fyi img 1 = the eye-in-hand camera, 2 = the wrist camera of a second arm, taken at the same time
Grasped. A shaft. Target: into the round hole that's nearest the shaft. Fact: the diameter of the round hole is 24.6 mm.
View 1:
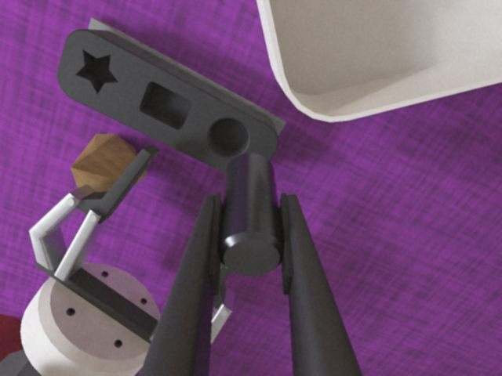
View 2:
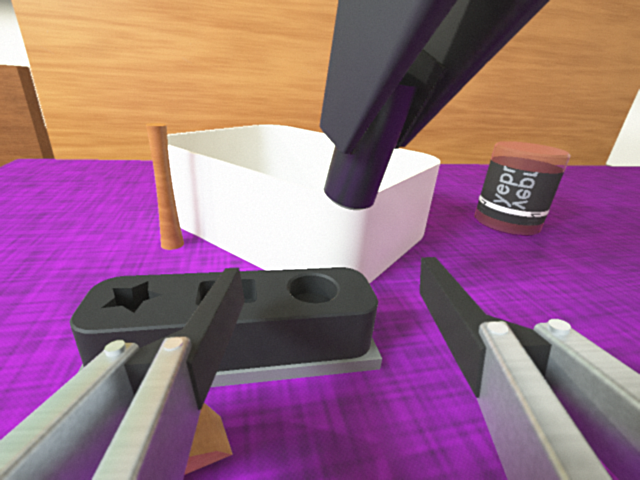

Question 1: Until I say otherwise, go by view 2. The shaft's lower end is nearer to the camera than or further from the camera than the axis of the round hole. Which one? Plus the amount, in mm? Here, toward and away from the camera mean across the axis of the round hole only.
6 mm further
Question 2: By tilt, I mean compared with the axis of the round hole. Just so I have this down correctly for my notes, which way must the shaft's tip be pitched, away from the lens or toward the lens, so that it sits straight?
Toward
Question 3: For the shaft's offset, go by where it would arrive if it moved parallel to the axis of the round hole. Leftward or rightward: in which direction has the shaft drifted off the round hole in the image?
Rightward
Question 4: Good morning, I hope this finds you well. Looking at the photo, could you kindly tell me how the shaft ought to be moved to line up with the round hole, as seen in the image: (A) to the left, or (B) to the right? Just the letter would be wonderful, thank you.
A
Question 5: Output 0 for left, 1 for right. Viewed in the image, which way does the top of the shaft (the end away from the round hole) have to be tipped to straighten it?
0
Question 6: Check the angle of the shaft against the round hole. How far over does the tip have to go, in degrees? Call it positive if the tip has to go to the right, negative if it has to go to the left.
+9.8°
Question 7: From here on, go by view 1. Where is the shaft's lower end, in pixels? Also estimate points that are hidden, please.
(249, 171)
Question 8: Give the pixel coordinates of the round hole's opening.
(228, 138)
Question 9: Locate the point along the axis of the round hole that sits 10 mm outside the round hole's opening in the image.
(227, 143)
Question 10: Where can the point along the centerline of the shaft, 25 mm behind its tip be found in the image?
(250, 204)
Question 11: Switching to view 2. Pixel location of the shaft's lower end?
(347, 198)
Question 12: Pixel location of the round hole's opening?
(313, 286)
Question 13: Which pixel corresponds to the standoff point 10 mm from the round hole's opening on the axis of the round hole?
(314, 269)
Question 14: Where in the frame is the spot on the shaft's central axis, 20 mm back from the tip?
(360, 157)
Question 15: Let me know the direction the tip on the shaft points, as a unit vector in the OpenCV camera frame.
[-0.23, 0.78, 0.58]
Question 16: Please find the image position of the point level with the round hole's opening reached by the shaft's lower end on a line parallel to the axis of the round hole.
(338, 282)
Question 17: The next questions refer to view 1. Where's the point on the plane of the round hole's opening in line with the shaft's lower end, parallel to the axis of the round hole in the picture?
(250, 144)
